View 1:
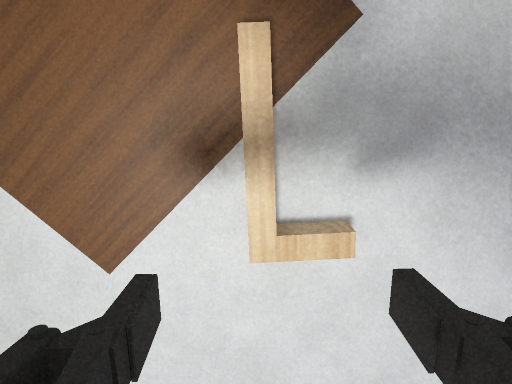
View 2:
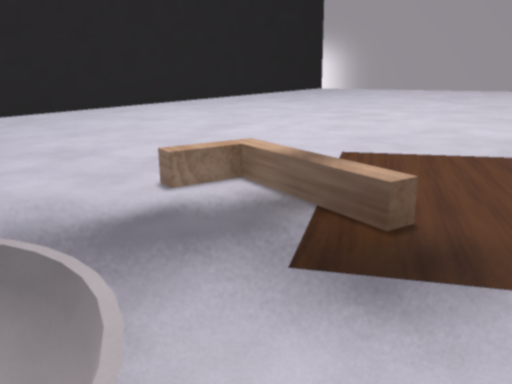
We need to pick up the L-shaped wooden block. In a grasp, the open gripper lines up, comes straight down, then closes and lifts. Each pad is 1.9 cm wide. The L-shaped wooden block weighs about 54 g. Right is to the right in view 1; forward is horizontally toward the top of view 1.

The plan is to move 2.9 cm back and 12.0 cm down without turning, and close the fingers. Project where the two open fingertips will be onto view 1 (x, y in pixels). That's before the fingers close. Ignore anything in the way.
(201, 244) and (321, 241)

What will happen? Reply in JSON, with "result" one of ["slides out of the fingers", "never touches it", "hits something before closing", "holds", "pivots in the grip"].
{"result": "hits something before closing"}

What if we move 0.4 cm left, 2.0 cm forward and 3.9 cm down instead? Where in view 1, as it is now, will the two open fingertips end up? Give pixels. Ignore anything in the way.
(167, 211) and (353, 208)

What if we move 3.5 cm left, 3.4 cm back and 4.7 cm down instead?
(117, 308) and (282, 304)

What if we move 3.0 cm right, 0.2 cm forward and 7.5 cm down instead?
(242, 222) and (391, 219)

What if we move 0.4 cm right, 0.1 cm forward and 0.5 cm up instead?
(168, 301) and (408, 296)

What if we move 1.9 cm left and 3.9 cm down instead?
(136, 253) and (317, 249)

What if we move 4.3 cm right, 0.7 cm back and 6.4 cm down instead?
(266, 245) and (420, 242)

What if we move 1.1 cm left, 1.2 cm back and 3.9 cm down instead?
(157, 277) and (334, 273)

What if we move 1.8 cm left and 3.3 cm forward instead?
(101, 211) and (348, 207)
